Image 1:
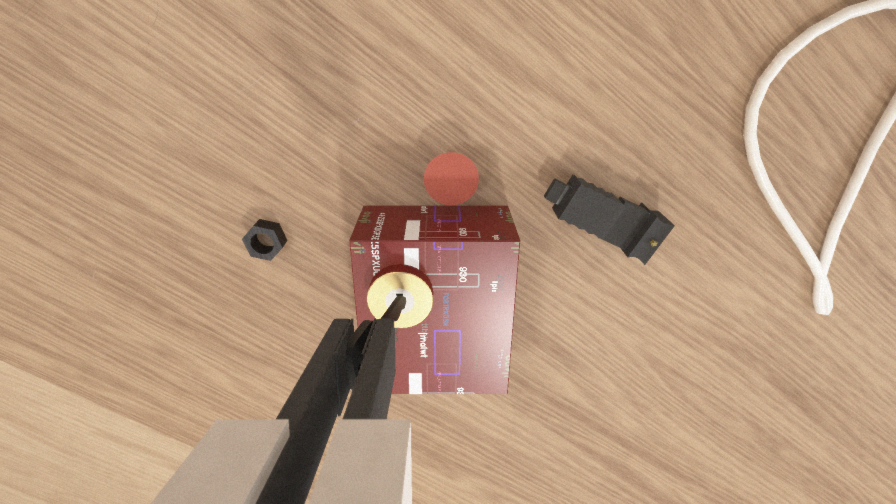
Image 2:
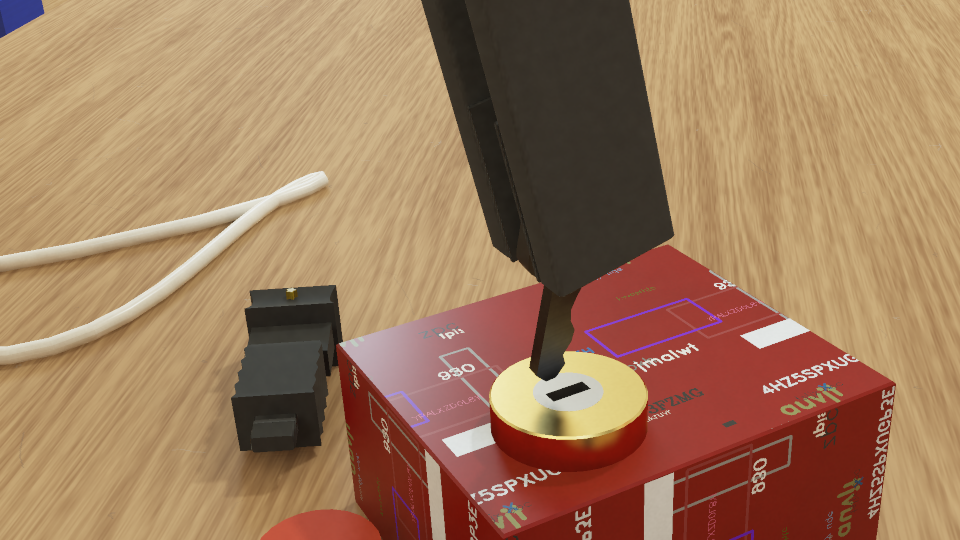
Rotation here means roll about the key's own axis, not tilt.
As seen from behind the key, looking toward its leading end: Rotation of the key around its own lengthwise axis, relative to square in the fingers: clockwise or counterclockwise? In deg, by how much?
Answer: Counterclockwise, 6 deg
